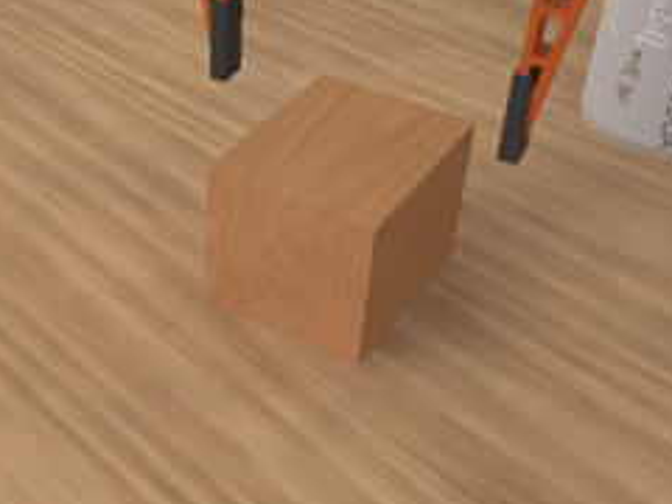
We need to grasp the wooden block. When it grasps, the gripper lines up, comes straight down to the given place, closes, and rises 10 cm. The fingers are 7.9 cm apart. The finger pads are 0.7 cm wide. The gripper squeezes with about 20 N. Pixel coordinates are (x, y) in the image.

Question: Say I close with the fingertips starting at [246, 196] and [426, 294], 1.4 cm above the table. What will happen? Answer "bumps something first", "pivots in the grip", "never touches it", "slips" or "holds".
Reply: holds
